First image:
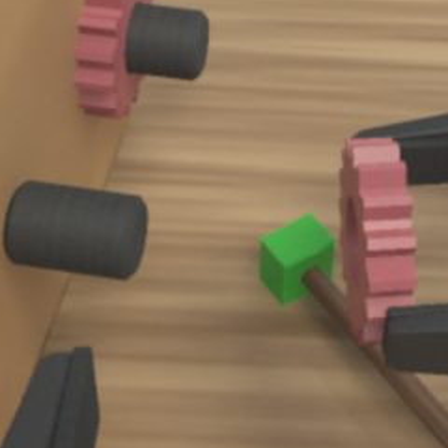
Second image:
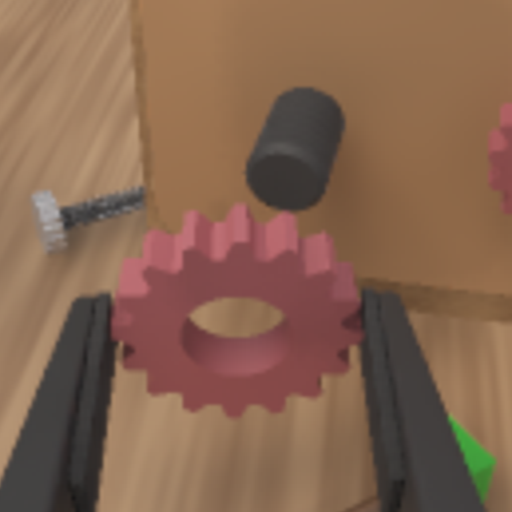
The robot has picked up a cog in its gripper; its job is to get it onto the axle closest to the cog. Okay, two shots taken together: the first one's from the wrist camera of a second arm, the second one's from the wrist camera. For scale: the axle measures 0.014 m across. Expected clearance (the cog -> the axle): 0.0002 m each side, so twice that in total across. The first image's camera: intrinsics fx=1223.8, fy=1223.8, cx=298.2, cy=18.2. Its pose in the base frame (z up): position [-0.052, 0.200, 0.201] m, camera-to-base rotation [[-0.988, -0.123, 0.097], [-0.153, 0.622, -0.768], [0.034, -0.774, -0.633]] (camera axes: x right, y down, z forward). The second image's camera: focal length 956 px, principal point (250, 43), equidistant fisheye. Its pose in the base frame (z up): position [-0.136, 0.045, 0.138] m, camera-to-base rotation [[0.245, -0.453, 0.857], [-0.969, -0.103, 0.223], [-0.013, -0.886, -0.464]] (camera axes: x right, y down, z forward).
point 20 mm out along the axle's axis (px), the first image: (259, 256)
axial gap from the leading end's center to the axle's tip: 34.7 mm
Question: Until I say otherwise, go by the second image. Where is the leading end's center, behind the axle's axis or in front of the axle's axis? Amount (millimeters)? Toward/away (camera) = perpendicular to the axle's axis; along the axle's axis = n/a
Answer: in front, 5.4 mm
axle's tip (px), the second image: (283, 182)
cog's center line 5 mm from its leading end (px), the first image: (383, 239)
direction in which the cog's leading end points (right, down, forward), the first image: [-0.99, 0.04, -0.10]
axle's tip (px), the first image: (139, 238)
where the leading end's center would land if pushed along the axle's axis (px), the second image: (291, 157)
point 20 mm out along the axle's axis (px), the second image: (254, 259)
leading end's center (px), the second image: (236, 300)
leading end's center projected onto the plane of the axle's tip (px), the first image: (139, 211)
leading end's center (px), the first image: (352, 241)
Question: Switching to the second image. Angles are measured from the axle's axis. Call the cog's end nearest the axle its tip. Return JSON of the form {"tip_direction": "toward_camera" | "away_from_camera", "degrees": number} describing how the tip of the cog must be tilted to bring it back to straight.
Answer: {"tip_direction": "toward_camera", "degrees": 4}
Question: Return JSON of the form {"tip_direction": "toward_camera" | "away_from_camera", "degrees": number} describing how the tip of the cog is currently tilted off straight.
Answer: {"tip_direction": "away_from_camera", "degrees": 4}
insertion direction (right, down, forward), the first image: [-0.99, -0.12, 0.10]
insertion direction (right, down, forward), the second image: [0.25, -0.45, 0.86]
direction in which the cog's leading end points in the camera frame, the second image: [-0.01, -0.46, 0.89]
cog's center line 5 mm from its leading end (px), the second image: (236, 326)
